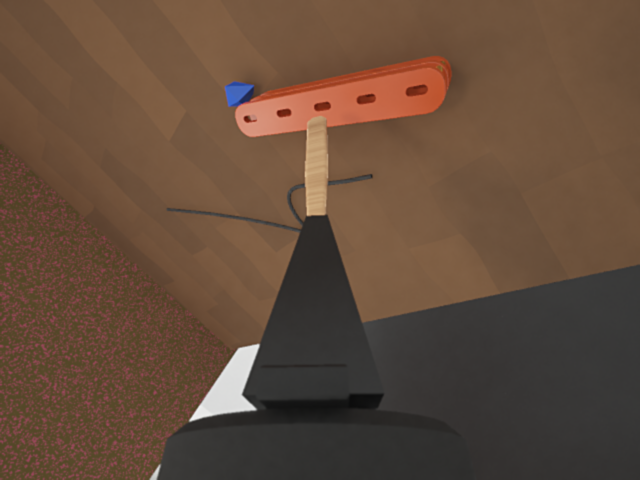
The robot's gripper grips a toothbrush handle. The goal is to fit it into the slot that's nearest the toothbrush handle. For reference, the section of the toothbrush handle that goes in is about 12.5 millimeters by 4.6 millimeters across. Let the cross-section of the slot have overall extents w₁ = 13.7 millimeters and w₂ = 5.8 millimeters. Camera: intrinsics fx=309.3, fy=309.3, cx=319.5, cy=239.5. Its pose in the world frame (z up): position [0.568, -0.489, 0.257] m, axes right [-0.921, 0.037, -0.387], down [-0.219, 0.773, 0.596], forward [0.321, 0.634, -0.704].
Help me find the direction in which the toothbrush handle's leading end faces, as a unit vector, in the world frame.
[0.37, -0.20, -0.91]
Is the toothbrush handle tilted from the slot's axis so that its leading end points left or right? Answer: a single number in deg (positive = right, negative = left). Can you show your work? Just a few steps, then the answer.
Leading end at (317, 118)
50 mm back along its center line: (316, 168)
If it were straight, that would be at (279, 149)
The difference has a component of 33.0 px right
At about 1.73 px/mm, that's 33.0 / 1.73 = 19.1 mm
Its tail end leans asin(19.1 / 50) = 22° that way, so its leading end points left
So: -22
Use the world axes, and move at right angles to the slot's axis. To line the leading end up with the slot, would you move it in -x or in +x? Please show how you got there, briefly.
Move right ≈ -9.4 mm, along [-1.00, 0.04, 0.00]
Move down in the image ≈ 2.4 mm, along [0.04, 1.00, 0.00]
x: -9.4 × -1.0 + 2.4 × 0.04 = 9.5 mm
So: +x
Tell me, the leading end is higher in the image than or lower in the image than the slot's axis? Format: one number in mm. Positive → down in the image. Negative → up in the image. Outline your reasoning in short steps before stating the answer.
Leading end at (317, 118), slot at (322, 106)
Gap along the axis ≈ 31.2 mm
Pushed straight in, it lands at (334, 104)
Its miss has a component of 3.6 px up in the image
Scale that way ≈ 1.46 px/mm
Offset = 3.6 / 1.46 = 2.5 mm
So: -2.5
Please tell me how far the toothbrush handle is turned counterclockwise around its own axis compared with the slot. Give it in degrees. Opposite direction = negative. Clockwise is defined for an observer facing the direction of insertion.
-2
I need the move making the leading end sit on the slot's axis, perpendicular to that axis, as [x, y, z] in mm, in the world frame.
[9.4, 2.1, 0.0]
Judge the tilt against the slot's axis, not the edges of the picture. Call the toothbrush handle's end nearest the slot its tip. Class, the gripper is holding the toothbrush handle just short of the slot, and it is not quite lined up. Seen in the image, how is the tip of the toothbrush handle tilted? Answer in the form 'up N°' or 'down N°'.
up 11°
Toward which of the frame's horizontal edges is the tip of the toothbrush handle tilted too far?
Toward the top edge
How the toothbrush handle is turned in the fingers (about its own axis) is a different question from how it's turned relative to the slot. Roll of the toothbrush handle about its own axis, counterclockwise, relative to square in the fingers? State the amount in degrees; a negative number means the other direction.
+12
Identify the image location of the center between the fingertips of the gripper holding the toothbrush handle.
(318, 226)
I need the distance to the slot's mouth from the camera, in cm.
24.3 cm
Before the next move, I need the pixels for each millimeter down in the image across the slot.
1.4
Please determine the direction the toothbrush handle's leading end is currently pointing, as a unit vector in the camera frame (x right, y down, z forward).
[0.00, -0.78, 0.63]
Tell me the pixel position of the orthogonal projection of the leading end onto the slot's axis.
(304, 120)
